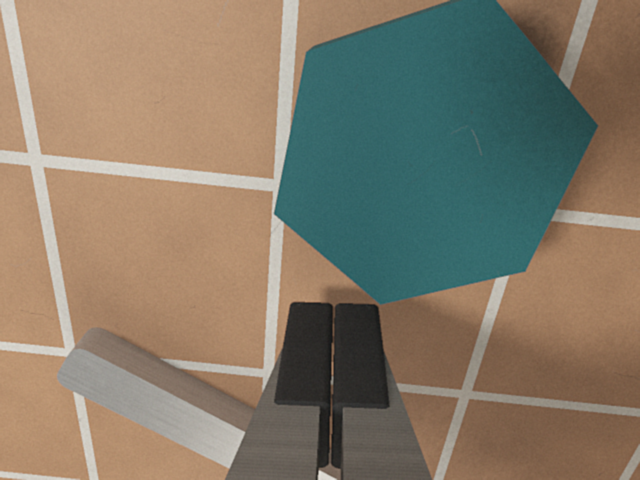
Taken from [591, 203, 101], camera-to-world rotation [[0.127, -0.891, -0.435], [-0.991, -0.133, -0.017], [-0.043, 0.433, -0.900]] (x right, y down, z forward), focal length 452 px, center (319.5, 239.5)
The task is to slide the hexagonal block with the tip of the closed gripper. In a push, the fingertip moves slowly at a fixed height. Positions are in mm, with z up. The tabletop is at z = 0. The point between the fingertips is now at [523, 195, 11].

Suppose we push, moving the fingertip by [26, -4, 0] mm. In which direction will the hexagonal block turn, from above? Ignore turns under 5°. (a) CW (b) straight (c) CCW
b
